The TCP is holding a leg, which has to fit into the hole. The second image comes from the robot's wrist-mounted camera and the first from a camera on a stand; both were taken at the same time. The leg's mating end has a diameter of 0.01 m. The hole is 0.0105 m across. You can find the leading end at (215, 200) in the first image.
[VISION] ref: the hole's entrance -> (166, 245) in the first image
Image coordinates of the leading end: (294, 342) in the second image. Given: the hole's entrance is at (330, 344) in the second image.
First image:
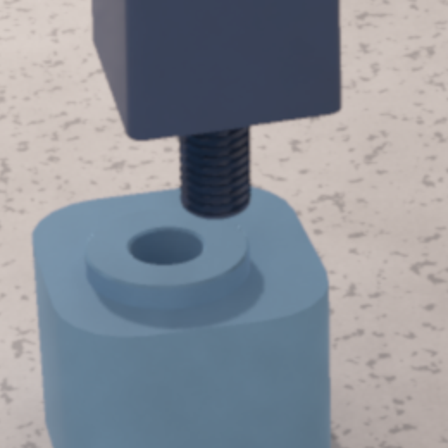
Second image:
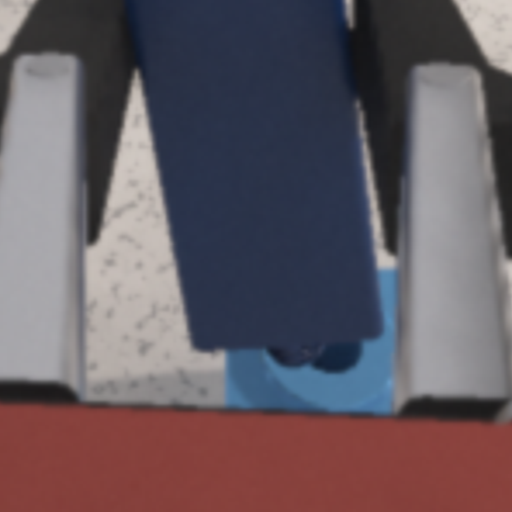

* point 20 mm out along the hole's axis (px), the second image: (337, 275)
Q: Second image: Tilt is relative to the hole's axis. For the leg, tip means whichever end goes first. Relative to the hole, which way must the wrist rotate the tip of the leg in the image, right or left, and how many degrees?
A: Left, 7 degrees
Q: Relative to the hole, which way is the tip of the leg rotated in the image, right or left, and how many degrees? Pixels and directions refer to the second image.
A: Right, 7 degrees
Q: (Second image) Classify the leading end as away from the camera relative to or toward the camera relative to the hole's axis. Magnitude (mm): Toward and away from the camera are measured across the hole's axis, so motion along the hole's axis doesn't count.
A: 7 mm toward
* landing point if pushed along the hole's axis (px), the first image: (217, 263)
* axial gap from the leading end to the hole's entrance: 10 mm
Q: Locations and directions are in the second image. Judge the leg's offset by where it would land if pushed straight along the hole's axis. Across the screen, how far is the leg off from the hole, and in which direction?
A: 6 mm to the left
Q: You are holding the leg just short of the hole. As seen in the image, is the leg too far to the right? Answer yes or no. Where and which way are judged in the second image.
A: No
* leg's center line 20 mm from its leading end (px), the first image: (213, 80)
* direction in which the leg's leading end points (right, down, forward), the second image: [0.14, 0.76, 0.63]
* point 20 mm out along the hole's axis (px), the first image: (160, 121)
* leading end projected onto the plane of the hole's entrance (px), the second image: (291, 376)
